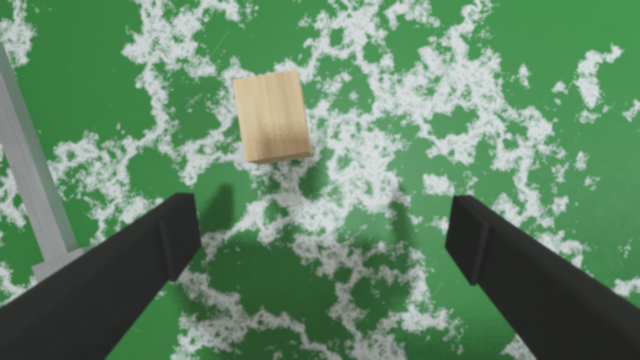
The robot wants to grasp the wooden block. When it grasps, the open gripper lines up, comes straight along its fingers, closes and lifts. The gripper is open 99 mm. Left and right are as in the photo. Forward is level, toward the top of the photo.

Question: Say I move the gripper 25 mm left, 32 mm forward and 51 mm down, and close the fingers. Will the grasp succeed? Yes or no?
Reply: Yes
